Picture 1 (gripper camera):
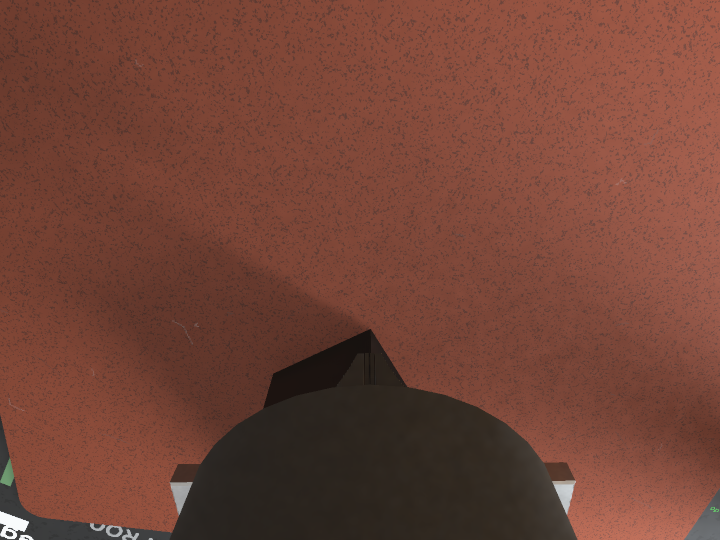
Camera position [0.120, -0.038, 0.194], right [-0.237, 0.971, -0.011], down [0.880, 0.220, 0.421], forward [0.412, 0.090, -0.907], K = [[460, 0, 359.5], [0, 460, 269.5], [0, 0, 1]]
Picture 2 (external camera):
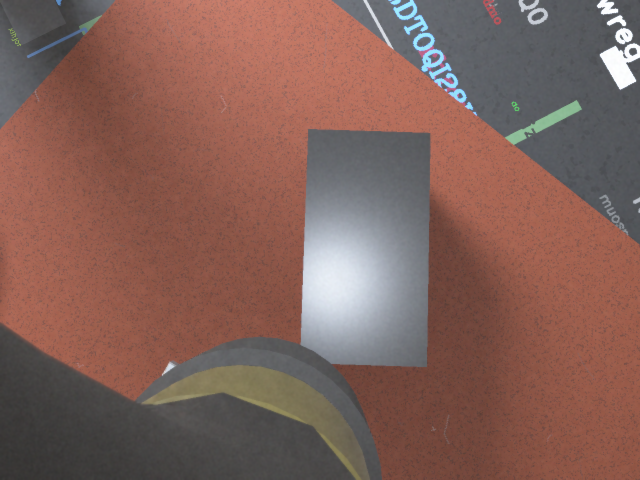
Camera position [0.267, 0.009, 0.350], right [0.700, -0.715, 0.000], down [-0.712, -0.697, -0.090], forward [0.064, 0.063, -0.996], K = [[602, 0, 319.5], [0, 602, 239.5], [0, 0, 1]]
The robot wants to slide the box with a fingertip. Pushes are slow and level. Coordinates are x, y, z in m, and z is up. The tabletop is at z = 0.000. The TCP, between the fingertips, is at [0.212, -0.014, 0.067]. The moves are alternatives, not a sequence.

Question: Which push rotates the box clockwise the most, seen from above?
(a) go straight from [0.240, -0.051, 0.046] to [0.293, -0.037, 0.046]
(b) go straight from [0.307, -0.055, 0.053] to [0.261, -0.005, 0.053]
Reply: (b)

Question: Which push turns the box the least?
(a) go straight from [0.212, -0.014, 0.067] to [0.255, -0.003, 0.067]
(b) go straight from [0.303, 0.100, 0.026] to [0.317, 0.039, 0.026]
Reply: (a)
